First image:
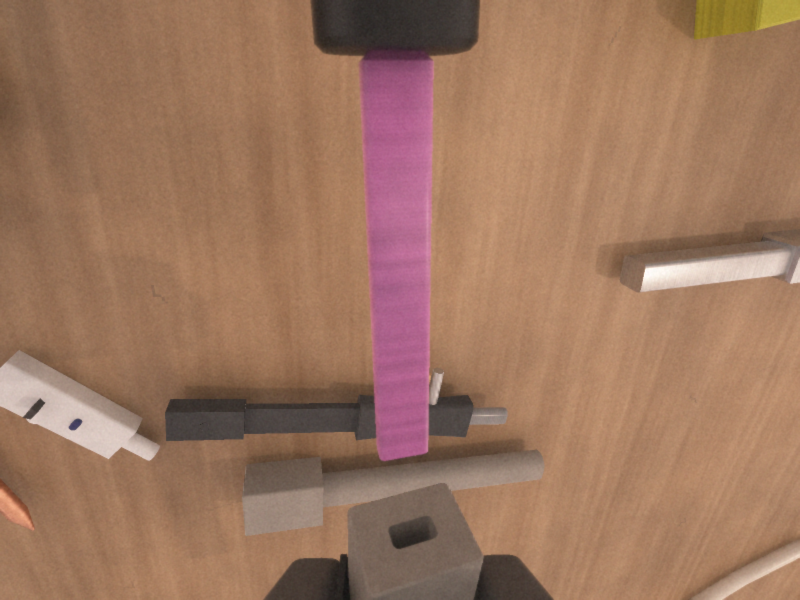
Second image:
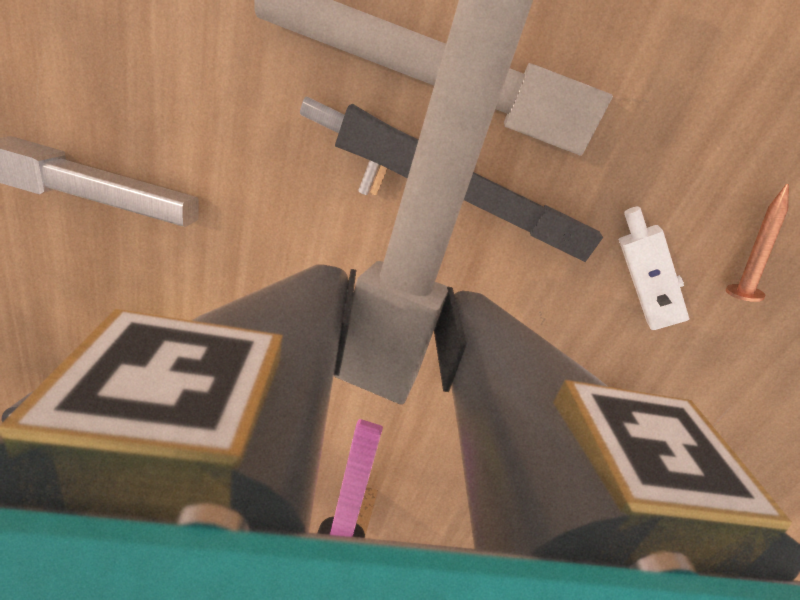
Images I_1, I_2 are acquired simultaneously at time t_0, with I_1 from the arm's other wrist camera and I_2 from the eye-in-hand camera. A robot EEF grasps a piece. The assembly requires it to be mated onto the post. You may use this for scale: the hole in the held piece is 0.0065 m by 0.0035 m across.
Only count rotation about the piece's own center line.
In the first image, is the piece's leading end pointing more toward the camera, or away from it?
toward

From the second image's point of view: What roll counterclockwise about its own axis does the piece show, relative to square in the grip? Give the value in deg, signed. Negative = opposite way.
-19
